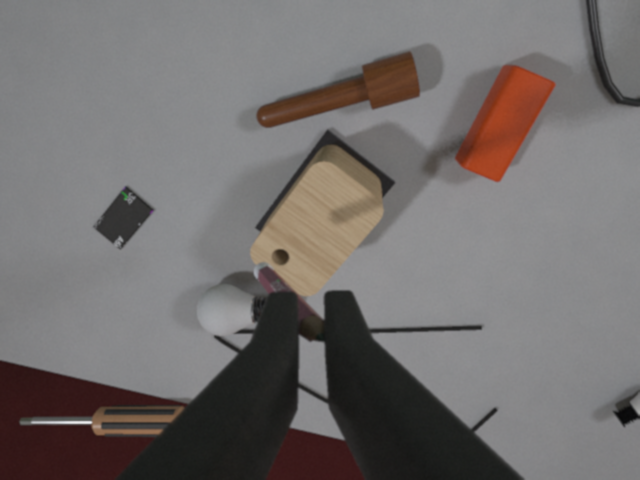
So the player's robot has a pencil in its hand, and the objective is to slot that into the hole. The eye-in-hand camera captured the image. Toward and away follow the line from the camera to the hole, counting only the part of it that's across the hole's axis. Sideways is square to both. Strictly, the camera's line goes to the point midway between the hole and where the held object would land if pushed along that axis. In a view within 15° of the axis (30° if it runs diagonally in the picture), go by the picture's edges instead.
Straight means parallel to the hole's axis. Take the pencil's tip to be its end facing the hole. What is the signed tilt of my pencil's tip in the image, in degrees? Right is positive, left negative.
-14°
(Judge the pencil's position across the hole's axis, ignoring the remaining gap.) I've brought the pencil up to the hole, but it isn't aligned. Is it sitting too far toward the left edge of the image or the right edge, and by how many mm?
The left edge, 4.9 mm
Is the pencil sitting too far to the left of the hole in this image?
Yes
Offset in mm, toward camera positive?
11.1 mm
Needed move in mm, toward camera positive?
-11.1 mm
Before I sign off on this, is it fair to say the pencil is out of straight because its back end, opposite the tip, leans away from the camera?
No
